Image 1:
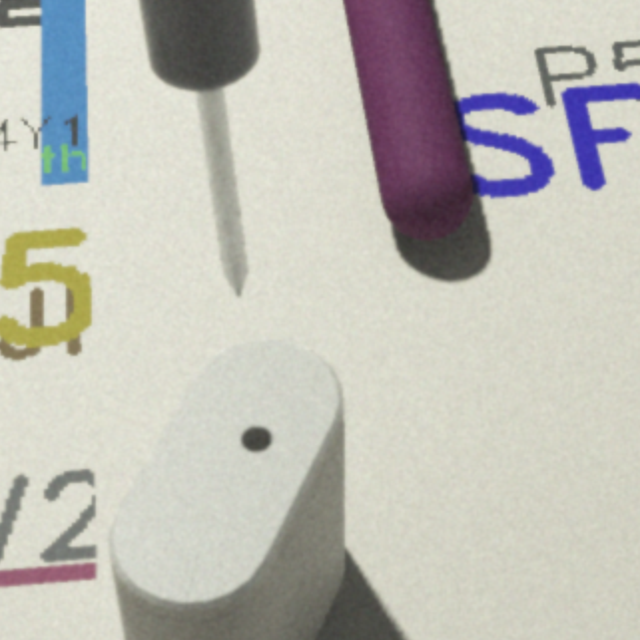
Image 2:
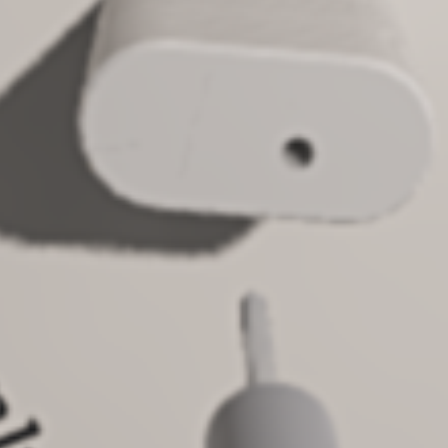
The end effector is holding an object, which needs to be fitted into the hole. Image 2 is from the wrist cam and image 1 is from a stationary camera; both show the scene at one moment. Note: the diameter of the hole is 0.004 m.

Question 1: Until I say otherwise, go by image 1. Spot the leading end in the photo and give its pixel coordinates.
(239, 296)

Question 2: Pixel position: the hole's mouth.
(256, 439)

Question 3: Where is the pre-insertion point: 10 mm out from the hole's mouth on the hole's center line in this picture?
(253, 392)

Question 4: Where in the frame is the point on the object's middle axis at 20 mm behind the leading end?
(220, 167)

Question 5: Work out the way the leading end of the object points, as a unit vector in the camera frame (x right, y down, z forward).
[0.07, 0.68, 0.73]

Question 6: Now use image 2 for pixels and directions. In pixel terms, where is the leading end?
(251, 291)

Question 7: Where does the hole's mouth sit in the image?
(298, 153)

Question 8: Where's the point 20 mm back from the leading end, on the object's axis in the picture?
(261, 369)

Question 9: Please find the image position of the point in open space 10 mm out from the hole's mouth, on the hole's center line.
(301, 183)

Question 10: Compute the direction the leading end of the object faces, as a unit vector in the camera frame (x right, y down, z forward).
[-0.07, -0.44, 0.90]

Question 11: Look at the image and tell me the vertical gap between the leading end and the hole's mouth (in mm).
36.6

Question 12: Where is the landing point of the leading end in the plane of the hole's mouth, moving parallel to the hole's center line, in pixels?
(245, 166)

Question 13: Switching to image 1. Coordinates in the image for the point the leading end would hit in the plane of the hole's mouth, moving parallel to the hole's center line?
(252, 481)

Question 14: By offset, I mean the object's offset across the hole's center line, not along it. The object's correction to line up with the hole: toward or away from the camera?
Away

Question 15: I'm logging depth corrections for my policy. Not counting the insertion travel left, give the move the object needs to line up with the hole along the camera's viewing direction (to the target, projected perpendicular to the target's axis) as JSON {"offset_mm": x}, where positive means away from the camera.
{"offset_mm": 6.2}

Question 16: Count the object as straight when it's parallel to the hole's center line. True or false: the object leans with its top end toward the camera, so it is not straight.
False

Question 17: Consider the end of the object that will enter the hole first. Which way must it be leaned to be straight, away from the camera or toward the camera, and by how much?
Away from the camera, 3°

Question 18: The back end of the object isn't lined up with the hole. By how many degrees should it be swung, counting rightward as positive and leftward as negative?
+3°

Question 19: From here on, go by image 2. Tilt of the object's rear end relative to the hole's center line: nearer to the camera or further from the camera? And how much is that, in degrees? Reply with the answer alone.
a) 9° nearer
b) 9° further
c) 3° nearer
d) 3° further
c

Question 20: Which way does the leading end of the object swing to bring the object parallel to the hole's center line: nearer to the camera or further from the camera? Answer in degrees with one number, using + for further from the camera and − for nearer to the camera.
-3
